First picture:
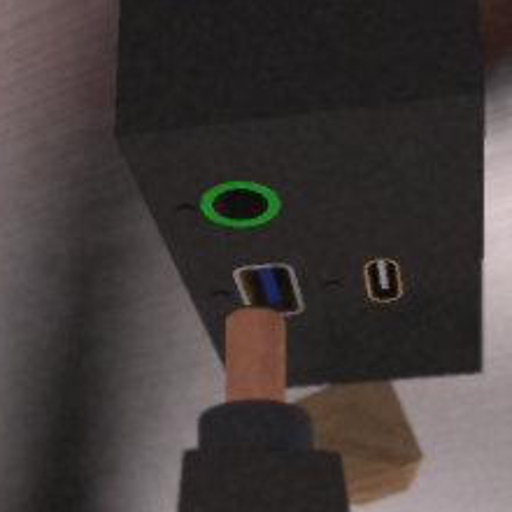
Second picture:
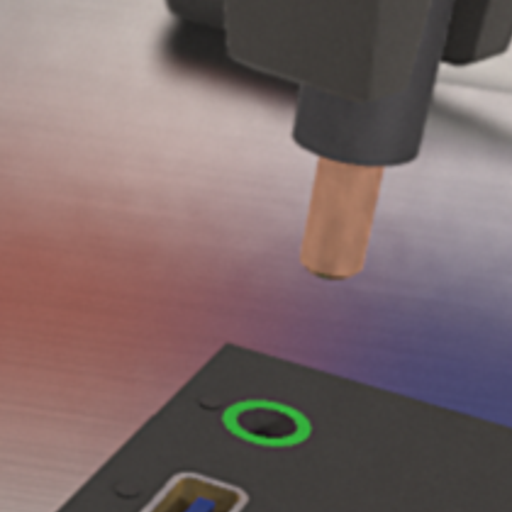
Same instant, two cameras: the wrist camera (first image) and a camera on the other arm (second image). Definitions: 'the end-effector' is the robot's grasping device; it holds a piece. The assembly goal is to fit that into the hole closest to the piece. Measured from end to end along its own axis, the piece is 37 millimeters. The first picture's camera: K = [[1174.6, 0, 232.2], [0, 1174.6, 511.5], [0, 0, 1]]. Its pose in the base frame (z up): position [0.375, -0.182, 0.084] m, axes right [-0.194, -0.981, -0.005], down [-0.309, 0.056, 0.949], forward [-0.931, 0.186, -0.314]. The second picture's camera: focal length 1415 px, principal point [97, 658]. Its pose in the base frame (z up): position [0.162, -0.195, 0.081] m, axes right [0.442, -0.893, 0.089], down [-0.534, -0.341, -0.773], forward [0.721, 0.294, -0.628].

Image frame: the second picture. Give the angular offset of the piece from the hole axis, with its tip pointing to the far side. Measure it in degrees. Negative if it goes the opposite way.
0
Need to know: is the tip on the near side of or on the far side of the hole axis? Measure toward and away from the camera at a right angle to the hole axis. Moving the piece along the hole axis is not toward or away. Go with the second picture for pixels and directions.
Far side
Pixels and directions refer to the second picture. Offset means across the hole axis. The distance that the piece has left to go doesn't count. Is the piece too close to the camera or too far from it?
Too far
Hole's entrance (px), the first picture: [240, 204]
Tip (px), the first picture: [255, 313]
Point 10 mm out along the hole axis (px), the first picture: [240, 293]
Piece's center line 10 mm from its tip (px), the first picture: [255, 412]
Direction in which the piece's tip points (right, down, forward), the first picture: [0.01, -0.95, 0.31]
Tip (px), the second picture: [329, 271]
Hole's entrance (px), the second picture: [266, 423]
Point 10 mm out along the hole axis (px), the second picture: [285, 322]
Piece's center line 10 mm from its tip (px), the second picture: [352, 155]
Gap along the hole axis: 14.1 mm
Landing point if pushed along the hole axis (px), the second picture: [300, 415]
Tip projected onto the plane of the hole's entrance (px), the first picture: [255, 184]
